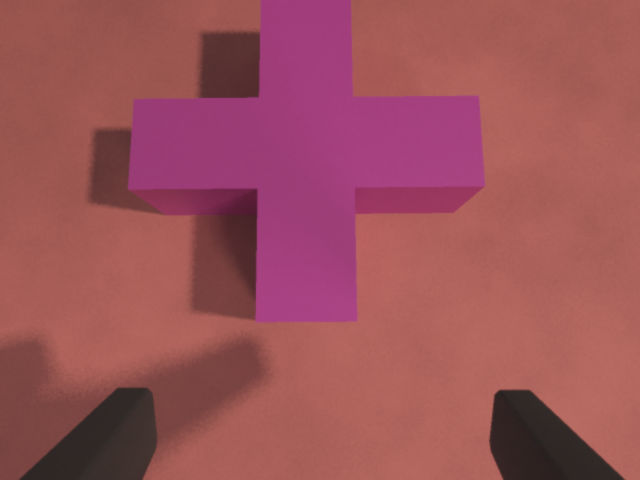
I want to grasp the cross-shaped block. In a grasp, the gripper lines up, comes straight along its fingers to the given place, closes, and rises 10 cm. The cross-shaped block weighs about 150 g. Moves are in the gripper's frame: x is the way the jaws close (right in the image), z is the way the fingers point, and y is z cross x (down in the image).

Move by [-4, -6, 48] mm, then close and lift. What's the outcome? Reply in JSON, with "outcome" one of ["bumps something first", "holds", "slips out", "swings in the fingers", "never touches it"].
{"outcome": "holds"}

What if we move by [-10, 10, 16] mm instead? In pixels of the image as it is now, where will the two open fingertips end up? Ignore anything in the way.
[138, 410] and [417, 412]

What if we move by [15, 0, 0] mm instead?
[233, 415] and [571, 417]

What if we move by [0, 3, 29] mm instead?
[196, 355] and [450, 357]

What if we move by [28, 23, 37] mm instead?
[309, 405] and [540, 406]

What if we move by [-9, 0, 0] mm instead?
[108, 417] and [443, 419]
